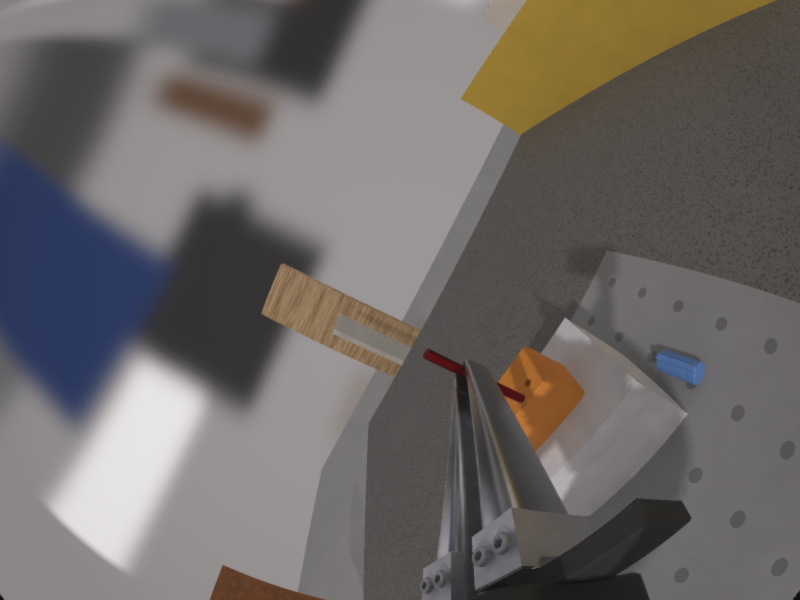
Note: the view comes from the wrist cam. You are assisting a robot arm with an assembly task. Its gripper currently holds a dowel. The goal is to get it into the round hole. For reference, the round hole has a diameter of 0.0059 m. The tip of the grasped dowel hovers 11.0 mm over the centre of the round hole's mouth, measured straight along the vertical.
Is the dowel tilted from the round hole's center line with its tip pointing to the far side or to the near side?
Far side
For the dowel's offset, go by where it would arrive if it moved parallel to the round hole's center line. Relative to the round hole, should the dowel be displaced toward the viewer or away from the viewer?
Away from the viewer
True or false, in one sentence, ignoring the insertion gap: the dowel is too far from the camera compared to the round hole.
False, it is not too far from the camera.
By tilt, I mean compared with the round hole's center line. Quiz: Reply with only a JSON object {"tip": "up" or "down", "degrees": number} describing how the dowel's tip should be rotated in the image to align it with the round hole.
{"tip": "up", "degrees": 2}
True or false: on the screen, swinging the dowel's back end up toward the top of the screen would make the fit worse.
True
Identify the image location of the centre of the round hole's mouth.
x=527, y=382
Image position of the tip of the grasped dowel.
x=521, y=398
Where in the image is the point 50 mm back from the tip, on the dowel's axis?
x=460, y=370
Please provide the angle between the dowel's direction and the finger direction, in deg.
79°
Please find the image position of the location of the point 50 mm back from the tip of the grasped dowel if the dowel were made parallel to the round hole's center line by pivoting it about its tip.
x=453, y=370
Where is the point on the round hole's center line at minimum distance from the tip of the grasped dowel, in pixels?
x=515, y=377
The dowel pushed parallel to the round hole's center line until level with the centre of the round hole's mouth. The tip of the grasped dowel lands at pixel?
x=534, y=403
